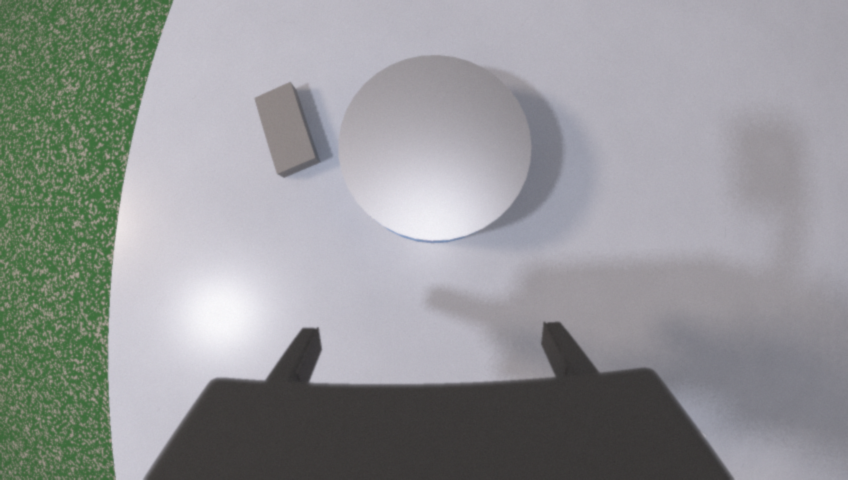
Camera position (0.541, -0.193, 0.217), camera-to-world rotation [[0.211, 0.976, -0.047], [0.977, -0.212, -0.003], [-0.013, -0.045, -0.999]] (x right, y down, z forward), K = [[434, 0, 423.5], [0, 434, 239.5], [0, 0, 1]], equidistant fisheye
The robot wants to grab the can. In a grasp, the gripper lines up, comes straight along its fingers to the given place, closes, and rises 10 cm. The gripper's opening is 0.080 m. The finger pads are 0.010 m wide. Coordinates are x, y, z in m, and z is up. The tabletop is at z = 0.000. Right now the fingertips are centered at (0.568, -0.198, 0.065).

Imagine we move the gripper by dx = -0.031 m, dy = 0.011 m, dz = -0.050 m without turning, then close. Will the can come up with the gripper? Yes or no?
No

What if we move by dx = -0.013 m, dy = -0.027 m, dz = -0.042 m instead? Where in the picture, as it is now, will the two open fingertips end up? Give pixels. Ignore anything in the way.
(282, 306) and (454, 304)

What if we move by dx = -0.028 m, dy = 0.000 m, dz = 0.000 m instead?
(303, 261) and (526, 256)

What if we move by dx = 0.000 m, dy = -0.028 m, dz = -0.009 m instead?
(261, 345) and (465, 346)

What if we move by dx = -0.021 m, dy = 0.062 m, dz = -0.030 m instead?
(469, 246) and (641, 241)

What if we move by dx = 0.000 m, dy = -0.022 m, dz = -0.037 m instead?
(296, 331) and (473, 330)

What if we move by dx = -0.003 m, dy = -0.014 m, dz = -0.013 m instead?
(294, 332) and (498, 329)

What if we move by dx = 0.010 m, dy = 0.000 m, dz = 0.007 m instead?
(323, 368) and (552, 362)

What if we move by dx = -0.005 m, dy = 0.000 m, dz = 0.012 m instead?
(308, 329) and (548, 323)
